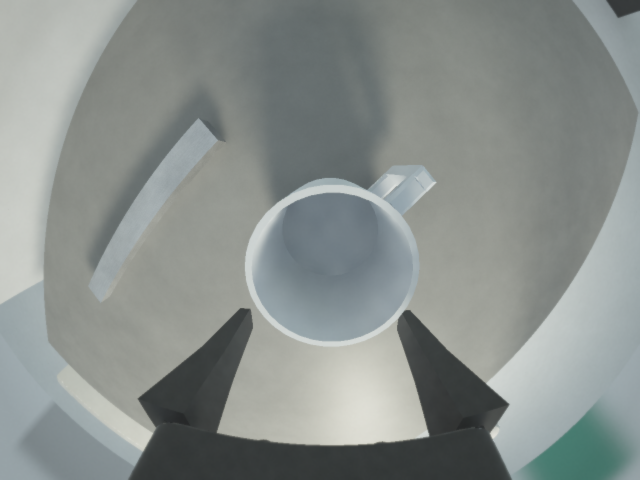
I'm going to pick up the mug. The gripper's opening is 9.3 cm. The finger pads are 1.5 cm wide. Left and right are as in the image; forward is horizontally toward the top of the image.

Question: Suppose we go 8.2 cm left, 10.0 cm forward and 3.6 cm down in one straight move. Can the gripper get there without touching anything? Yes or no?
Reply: No
